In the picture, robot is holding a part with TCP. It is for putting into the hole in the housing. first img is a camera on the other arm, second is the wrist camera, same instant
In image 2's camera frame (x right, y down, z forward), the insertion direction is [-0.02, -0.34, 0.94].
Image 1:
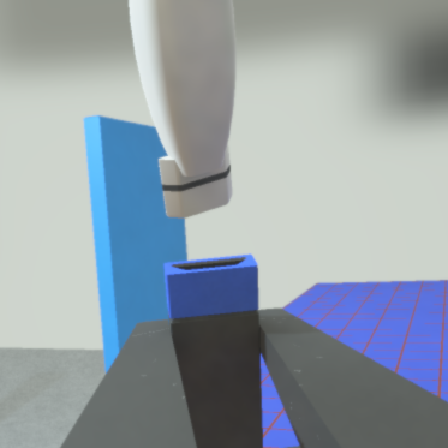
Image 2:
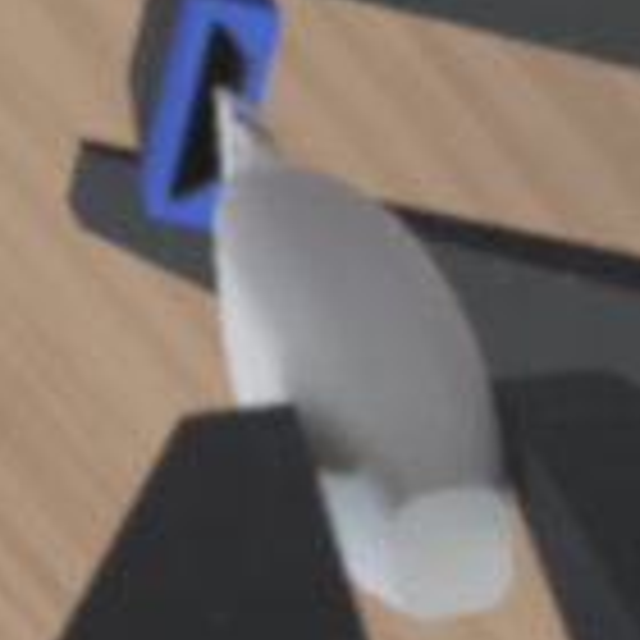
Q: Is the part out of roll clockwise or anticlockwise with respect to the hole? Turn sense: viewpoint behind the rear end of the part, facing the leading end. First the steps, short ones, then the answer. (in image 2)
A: Across its leading end, its midline runs from (224, 175) to (261, 169)
Matched to the hole, that would run from (225, 169) to (260, 175)
So it's rolled about 19° anticlockwise
=> Anticlockwise
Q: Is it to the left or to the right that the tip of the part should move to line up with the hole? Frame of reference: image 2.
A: Left
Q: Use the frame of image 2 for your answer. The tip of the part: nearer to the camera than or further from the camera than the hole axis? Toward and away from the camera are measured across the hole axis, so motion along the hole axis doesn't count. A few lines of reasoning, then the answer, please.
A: Image 2: leading end at (243, 172), hole at (213, 115)
Image 1: leading end at (203, 208), hole at (209, 264)
Let g be the gap along the axis, d the offset away from image 2's camera, and s the offset to the right in image 2
s ≈ 1.0 mm
In image 2 it looks 4.3 mm out along the axis: 0.27 g + 0.96 d - 0.01 s = 4.3
In image 1 it looks 9.9 mm out along the axis: 0.93 g - 0.2 d - 0.29 s = 9.9
Solving: g = 11.2 mm, d = 1.3 mm
=> Further
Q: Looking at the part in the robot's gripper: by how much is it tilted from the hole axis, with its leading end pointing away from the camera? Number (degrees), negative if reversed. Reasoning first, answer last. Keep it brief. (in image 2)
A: If it were straight, the part would be seen about 17° from end-on
It's seen about 25° from end-on
Its rear end leans 25 - 17 = 8° further from the camera, so its leading end points nearer to the camera
=> -8
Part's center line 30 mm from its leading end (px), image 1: (183, 32)
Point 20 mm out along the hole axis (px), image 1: (203, 157)
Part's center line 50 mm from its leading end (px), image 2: (440, 530)
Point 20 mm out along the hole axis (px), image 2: (234, 194)
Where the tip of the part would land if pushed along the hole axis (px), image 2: (231, 129)
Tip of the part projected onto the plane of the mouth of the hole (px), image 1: (206, 267)
